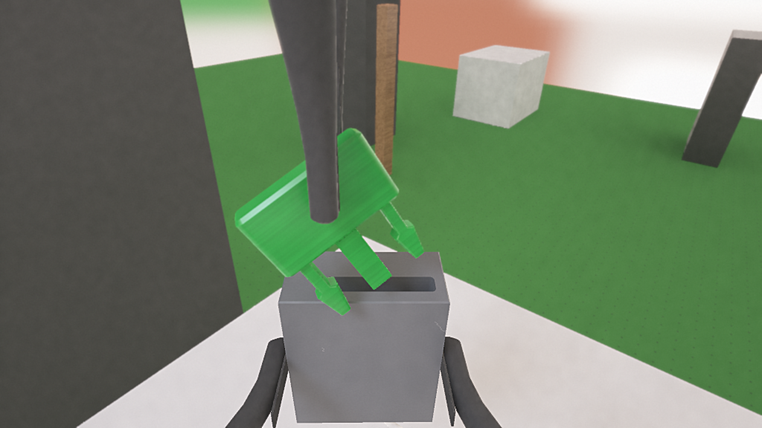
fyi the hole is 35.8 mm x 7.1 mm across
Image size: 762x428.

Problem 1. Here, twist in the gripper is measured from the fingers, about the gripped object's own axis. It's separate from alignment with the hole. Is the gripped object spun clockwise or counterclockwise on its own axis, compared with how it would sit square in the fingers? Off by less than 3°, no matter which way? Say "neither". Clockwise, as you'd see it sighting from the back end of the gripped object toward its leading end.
counterclockwise
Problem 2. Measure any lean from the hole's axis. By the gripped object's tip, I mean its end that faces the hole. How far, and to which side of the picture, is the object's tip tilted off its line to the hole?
31.2° to the right
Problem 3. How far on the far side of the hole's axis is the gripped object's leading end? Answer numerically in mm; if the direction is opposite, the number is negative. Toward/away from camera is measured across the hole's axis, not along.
-6.5
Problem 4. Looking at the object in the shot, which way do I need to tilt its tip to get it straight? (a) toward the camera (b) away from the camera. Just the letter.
a
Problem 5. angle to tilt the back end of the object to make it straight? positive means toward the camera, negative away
-3.1°
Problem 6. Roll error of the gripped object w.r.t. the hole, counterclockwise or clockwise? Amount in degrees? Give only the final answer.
21.7° counterclockwise
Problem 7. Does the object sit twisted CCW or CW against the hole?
It sits twisted 21.7° CCW.
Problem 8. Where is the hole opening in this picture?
[380, 284]
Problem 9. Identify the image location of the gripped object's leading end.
[380, 278]
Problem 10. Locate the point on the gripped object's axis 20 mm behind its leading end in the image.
[344, 233]
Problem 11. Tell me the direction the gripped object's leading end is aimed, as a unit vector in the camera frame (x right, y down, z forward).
[0.50, 0.71, 0.50]
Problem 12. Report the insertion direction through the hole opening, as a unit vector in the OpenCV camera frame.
[-0.02, 0.84, 0.54]
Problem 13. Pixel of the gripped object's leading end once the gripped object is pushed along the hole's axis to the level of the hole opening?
[380, 298]
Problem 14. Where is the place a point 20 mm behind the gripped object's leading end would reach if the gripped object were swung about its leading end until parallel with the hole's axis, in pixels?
[381, 224]
